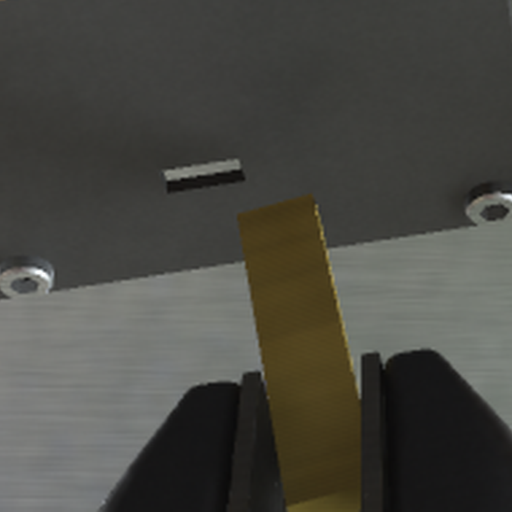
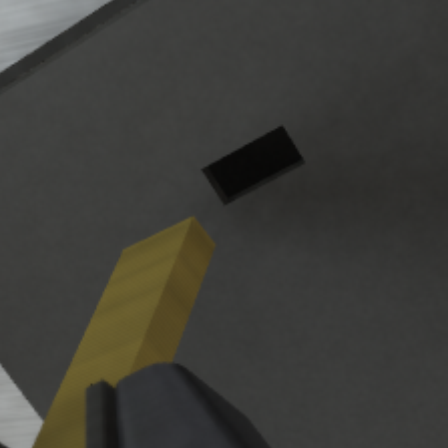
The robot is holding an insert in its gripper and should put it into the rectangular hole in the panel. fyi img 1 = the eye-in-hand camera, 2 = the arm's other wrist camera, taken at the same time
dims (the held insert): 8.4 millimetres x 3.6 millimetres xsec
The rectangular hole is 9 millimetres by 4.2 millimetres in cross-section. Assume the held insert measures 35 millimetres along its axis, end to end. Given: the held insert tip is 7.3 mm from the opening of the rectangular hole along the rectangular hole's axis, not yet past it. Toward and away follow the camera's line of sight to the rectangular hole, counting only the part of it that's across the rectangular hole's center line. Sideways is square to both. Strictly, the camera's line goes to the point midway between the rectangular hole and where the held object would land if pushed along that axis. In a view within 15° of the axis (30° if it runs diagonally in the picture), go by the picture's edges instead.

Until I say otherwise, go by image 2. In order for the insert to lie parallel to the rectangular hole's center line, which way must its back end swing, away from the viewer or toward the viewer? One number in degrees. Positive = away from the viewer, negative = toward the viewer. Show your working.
Tip at (168, 247)
20 mm back along its center line: (108, 392)
If it were straight, that would be at (113, 355)
The difference has a component of 38.1 px away from the viewer
At about 10.23 px/mm, that's 38.1 / 10.23 = 3.7 mm
Its back end leans asin(3.7 / 20) = 11° that way, so its tip points toward the viewer
Final answer: -11
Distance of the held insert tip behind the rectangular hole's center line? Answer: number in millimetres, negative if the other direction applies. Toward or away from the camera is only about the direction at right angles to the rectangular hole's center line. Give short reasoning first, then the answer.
Image 2: tip at (168, 247), rectangular hole at (252, 166)
Image 1: tip at (278, 214), rectangular hole at (202, 176)
Let g be the gap along the axis, d the offset away from image 2's camera, and s the offset to the right in image 2
s ≈ -3.8 mm
In image 2 it looks 9.8 mm out along the axis: 0.4 g + 0.91 d + 0.04 s = 9.8
In image 1 it looks 4.3 mm out along the axis: 0.82 g - 0.42 d - 0.4 s = 4.3
Solving: g = 7.3 mm, d = 7.7 mm
Final answer: +7.7
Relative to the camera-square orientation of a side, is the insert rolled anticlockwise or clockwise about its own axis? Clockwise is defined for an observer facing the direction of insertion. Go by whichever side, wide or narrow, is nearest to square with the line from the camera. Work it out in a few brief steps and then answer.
Across its tip, its midline runs from (157, 233) to (180, 261)
Square to the camera, that would run from (151, 239) to (186, 254)
So it's rolled about 35° clockwise
Final answer: Clockwise
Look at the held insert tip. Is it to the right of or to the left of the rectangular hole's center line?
Left
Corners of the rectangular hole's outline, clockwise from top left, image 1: (158, 171), (238, 158), (246, 180), (167, 193)
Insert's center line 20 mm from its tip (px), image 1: (308, 367)
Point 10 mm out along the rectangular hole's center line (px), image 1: (203, 254)
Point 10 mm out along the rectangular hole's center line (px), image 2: (233, 209)
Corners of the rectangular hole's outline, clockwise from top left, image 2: (201, 169), (282, 124), (305, 163), (224, 205)
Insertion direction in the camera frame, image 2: [0.25, -0.51, 0.83]
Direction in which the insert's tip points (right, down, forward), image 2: [0.27, -0.65, 0.71]
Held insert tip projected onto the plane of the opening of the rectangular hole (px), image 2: (185, 215)
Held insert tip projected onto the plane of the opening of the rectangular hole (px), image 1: (275, 158)
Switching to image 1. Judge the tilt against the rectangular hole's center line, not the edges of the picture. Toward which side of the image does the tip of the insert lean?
Left
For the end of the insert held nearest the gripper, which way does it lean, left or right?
right
